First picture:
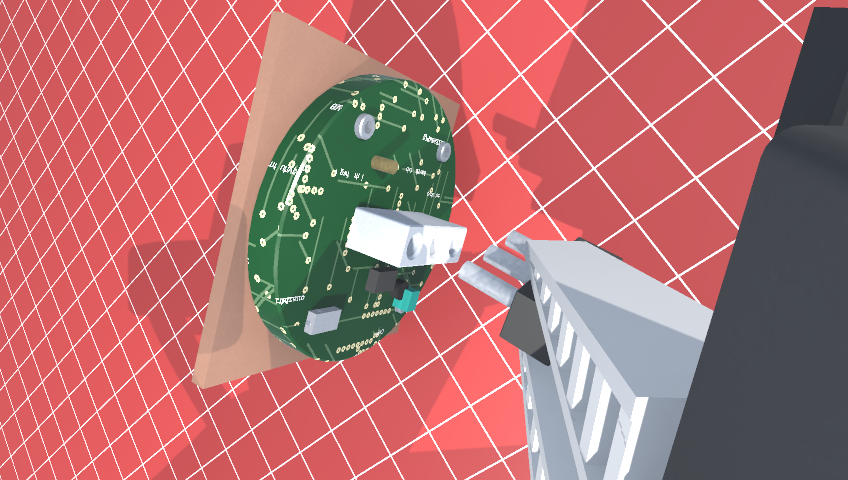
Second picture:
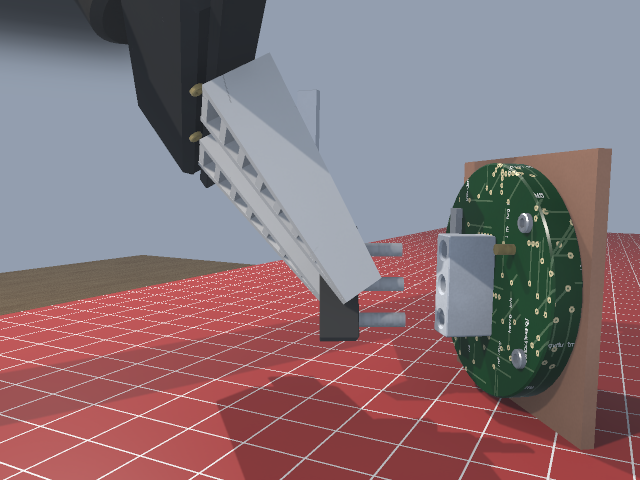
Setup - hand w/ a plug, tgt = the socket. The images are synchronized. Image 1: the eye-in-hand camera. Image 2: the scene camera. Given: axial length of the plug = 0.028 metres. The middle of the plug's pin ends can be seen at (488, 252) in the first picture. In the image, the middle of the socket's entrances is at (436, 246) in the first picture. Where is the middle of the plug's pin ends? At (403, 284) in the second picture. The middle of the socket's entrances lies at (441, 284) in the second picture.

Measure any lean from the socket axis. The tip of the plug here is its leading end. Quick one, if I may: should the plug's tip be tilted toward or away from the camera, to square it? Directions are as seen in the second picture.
Away

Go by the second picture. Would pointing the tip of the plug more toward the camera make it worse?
Yes

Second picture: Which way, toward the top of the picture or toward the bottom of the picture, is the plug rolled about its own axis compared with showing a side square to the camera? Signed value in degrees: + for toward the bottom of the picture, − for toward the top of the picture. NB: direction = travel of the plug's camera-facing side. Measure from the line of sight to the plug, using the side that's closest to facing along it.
-11

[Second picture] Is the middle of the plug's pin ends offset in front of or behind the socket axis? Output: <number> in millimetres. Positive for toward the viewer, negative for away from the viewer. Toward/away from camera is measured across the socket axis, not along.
3.2

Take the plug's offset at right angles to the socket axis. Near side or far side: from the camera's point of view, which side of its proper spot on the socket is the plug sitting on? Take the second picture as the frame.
Near side

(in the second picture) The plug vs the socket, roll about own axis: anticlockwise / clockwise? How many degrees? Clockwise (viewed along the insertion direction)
21 deg anticlockwise

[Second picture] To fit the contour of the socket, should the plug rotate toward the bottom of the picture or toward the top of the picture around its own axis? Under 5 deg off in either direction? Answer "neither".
down
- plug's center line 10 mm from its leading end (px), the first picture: (521, 271)
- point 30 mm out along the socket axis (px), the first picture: (539, 283)
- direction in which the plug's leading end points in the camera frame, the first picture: [-0.79, -0.46, 0.41]
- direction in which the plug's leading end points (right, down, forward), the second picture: [1.00, 0.00, 0.01]
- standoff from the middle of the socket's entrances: 15.2 mm
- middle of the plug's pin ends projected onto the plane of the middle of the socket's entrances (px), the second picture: (445, 283)
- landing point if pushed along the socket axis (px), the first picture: (438, 235)

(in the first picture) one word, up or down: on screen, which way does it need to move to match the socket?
down

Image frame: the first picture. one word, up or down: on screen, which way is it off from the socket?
up

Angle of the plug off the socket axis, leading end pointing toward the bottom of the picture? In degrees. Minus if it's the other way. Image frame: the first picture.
-9

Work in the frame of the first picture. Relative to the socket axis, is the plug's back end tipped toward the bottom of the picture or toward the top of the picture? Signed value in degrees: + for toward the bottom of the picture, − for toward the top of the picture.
9

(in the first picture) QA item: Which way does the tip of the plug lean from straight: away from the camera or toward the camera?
The tip leans 2° toward the camera.

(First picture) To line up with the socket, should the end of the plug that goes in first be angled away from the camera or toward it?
away
